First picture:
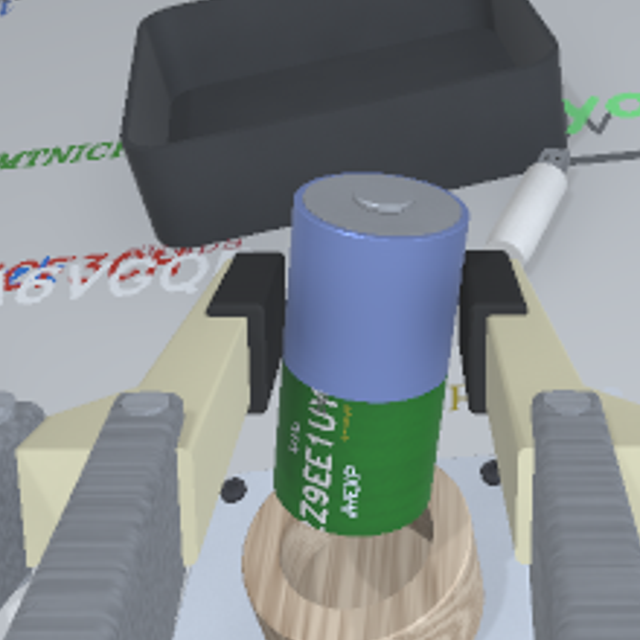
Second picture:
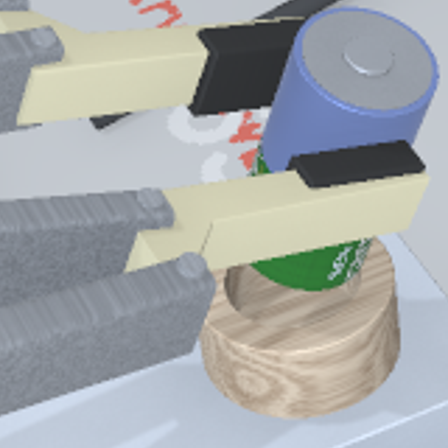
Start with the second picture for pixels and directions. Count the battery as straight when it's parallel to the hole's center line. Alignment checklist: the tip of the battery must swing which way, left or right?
right
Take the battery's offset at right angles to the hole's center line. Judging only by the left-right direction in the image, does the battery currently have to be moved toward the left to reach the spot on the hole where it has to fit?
Yes
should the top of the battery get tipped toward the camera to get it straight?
no
